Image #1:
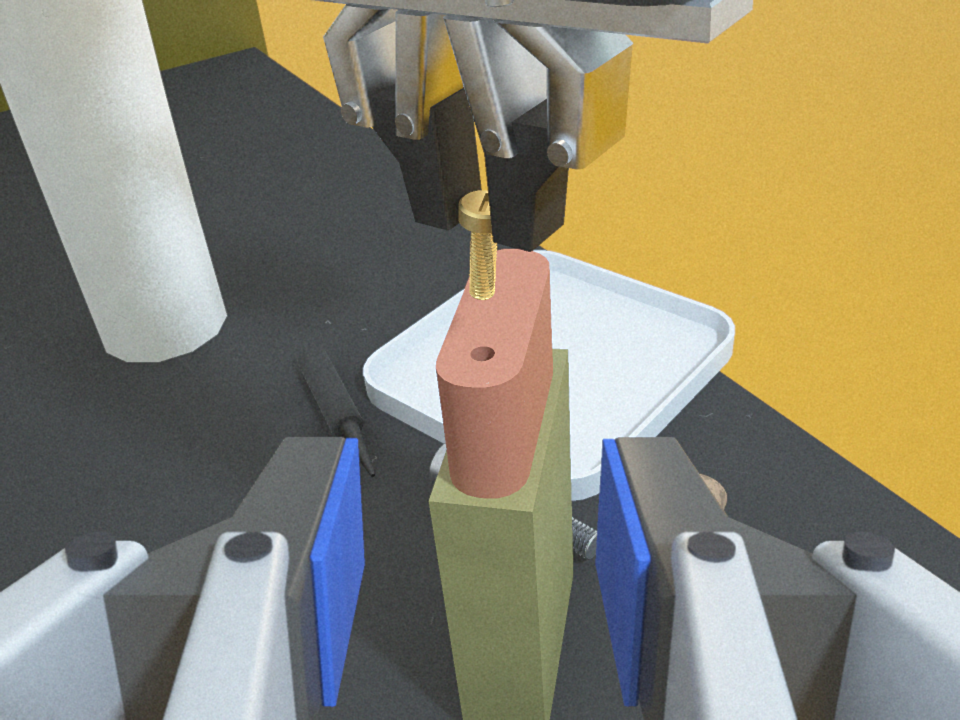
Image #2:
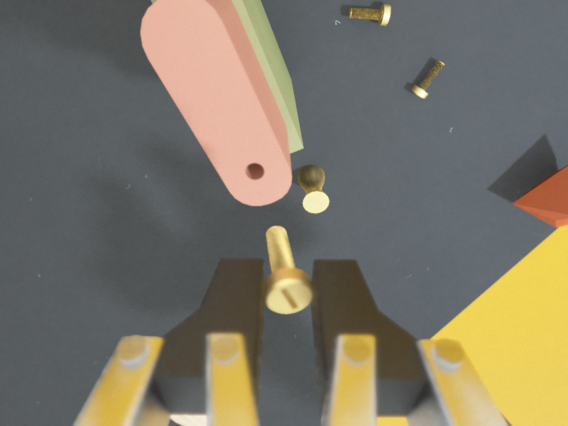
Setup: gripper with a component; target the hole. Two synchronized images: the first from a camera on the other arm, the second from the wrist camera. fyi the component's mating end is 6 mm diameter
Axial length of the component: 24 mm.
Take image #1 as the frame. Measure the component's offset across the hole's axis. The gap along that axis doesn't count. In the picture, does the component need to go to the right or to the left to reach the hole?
It needs to go to the left.
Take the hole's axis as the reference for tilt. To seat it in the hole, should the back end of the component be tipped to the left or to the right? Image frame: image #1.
left
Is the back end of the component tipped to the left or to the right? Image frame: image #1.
right
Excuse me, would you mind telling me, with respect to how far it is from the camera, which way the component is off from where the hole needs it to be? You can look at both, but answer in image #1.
Too near the camera
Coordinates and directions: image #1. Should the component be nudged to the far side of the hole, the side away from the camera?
Yes
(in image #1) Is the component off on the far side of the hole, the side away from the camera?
No
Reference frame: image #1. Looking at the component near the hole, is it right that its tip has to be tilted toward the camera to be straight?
Yes
